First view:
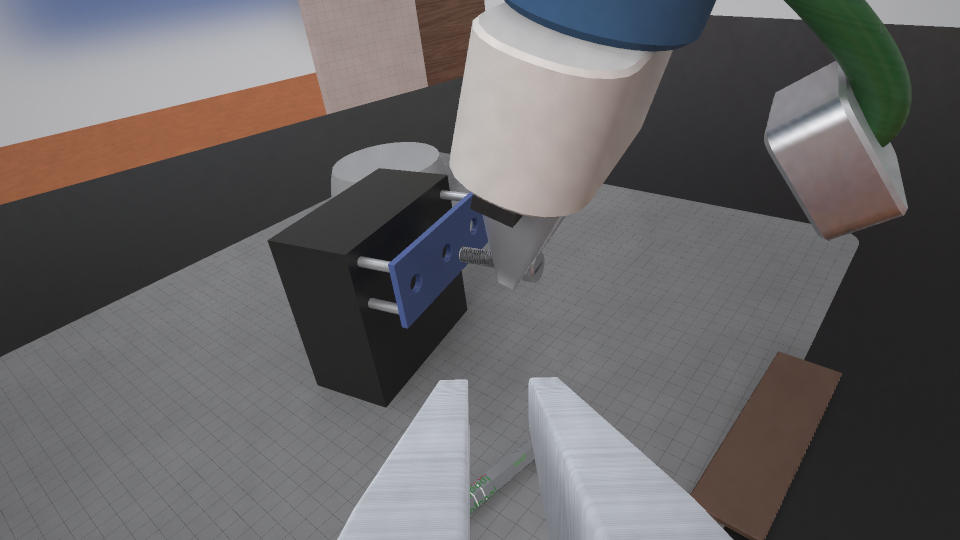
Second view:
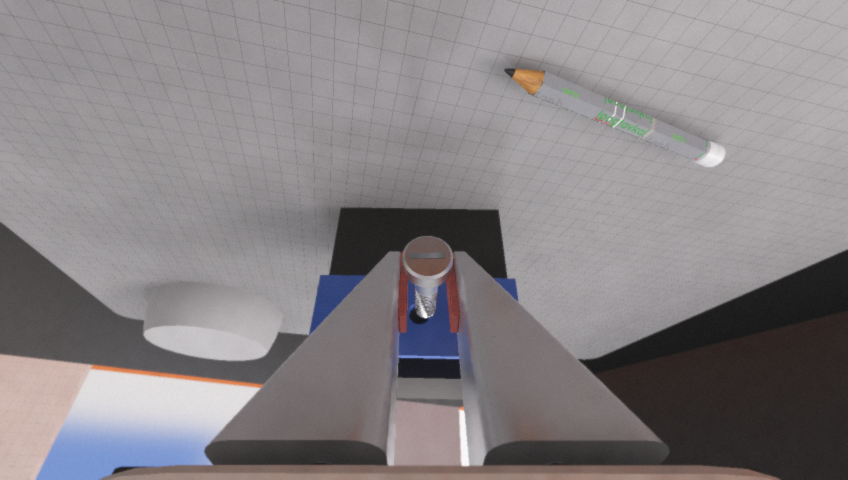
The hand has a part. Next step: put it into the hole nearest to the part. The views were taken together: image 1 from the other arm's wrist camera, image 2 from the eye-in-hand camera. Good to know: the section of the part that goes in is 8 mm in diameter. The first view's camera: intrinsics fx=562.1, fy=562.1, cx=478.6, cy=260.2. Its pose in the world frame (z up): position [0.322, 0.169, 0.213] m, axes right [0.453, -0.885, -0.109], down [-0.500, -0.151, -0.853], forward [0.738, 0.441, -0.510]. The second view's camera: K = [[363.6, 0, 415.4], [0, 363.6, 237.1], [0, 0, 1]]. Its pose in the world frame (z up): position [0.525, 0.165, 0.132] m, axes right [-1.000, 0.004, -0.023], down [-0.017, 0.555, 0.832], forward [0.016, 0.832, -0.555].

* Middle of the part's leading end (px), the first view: x=462, y=254
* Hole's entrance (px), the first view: x=447, y=252
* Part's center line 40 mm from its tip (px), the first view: x=538, y=266
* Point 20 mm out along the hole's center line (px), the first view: x=482, y=258
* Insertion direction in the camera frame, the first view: [-0.88, -0.15, 0.44]
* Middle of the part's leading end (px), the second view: x=425, y=308
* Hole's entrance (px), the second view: x=419, y=313
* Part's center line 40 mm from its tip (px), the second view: x=427, y=255
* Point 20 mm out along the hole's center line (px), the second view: x=419, y=293
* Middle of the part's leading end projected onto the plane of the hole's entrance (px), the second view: x=424, y=318
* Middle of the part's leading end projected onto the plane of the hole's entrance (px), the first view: x=444, y=251
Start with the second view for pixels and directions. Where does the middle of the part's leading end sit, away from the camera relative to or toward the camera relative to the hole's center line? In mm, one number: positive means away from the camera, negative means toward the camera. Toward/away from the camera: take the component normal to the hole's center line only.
-2.1
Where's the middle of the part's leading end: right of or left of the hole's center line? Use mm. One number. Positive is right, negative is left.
2.5
